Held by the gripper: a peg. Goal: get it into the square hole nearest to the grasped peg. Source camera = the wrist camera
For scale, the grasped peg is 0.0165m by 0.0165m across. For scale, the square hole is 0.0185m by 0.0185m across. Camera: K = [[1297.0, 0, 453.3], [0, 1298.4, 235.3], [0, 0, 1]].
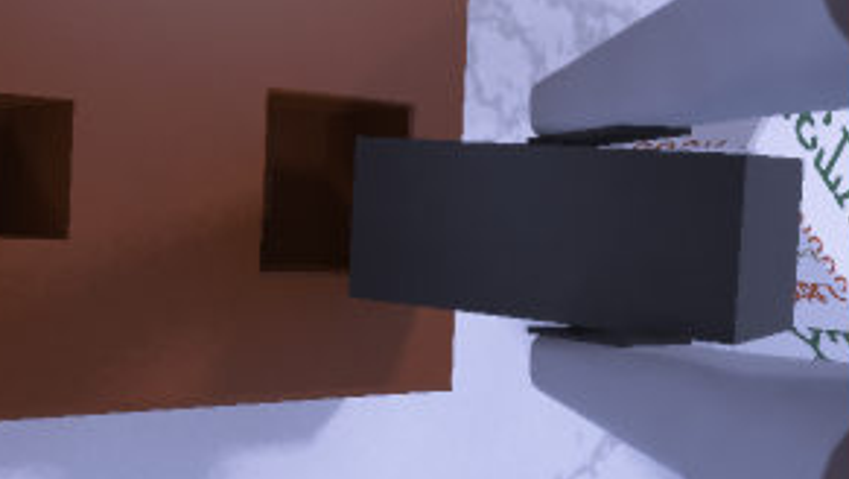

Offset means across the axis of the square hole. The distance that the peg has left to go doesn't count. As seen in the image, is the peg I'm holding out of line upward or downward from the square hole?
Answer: downward
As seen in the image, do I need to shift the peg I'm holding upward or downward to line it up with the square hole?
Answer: upward
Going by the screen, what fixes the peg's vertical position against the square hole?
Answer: Bring it higher
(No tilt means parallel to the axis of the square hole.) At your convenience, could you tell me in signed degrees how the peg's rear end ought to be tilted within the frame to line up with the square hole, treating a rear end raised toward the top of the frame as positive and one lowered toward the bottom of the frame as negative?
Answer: +2°
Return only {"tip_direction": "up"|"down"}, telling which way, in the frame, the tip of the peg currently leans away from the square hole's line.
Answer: {"tip_direction": "up"}
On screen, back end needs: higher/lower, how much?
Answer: Higher, 2°
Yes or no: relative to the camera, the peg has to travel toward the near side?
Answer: Yes
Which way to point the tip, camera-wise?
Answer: Away from the camera.
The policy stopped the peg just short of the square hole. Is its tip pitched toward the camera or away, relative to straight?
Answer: Its tip is pitched toward the camera.
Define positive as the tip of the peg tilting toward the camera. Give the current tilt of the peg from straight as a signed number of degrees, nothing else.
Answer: 18
